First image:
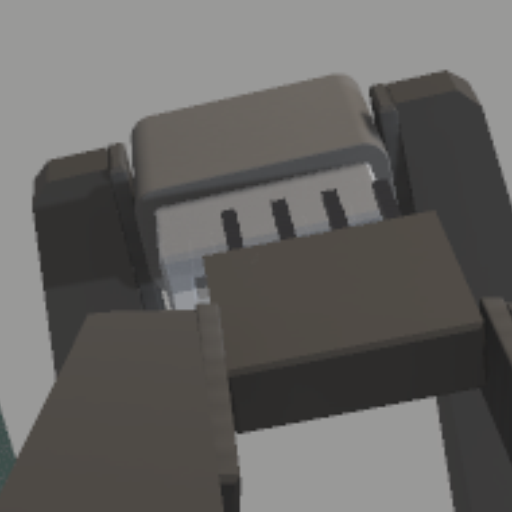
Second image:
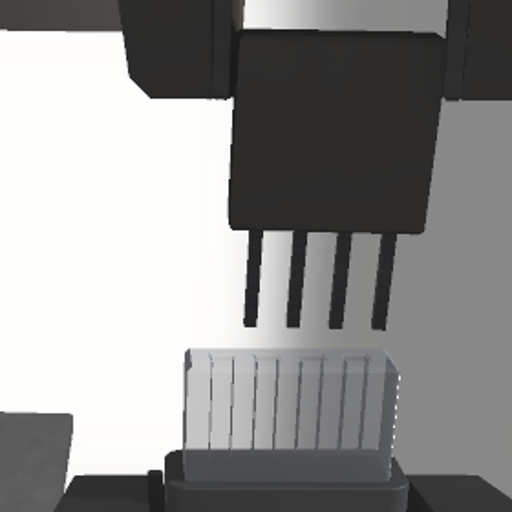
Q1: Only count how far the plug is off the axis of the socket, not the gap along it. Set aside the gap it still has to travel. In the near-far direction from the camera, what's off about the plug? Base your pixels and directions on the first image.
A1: It's too near the camera.
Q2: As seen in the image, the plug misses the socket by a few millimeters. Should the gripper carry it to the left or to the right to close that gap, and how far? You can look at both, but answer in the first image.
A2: To the left, 3 mm
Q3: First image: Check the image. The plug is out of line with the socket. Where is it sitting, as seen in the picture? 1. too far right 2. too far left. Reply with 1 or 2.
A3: 1
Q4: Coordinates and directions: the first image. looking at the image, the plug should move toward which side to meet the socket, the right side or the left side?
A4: the left side
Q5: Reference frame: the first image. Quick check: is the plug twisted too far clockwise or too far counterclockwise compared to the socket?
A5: clockwise
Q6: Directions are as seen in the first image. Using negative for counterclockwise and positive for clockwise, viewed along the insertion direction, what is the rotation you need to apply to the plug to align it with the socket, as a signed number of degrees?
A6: -2°
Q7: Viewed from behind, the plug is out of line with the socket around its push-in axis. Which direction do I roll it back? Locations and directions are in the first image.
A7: Counterclockwise
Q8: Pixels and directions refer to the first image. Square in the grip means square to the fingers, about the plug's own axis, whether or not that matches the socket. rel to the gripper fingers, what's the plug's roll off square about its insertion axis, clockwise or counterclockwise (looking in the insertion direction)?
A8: counterclockwise
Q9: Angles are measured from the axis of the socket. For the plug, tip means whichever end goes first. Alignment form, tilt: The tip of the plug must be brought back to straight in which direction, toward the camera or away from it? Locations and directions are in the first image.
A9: The tip must be brought back 5° away from the camera.
